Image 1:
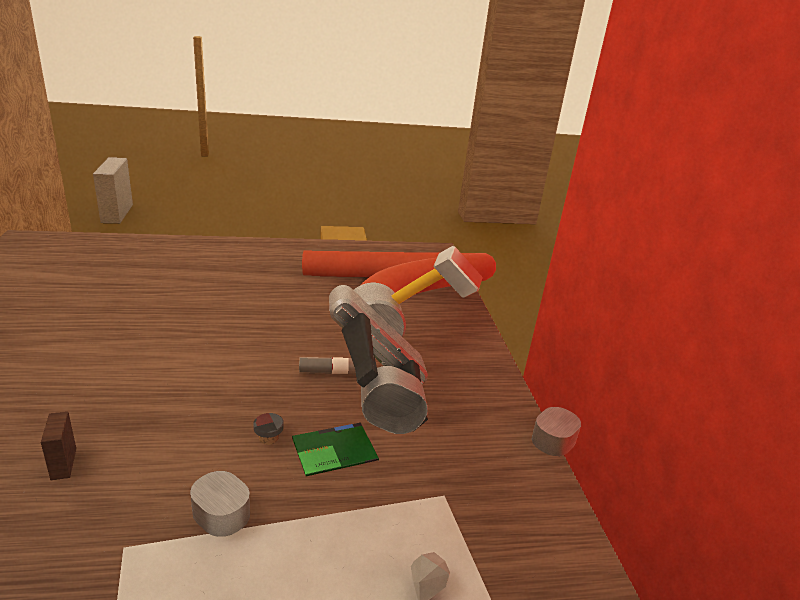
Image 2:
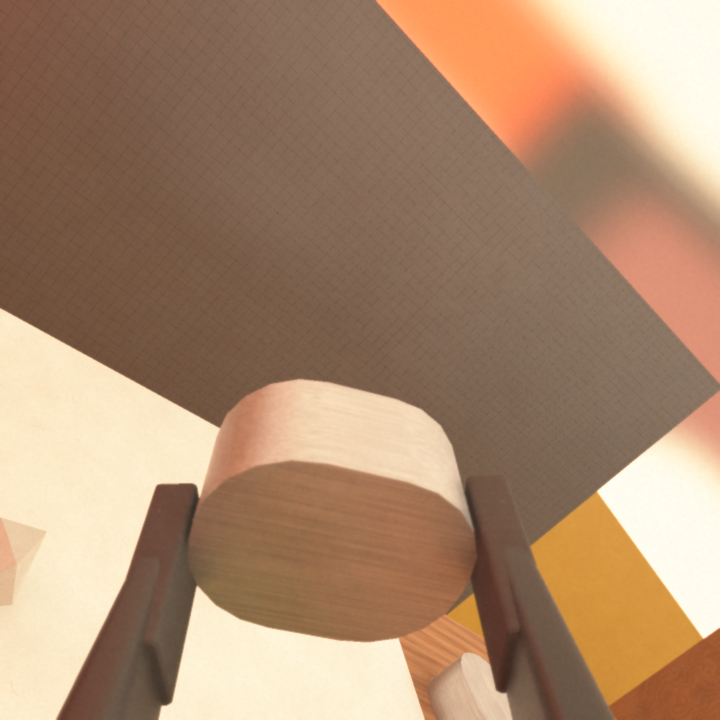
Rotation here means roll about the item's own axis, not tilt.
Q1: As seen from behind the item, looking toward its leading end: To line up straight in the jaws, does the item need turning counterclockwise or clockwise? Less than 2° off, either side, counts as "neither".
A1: counterclockwise
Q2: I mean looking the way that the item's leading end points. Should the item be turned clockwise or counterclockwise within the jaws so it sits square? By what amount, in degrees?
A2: 17° counterclockwise
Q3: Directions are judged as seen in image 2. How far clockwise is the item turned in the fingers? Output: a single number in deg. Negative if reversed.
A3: 17
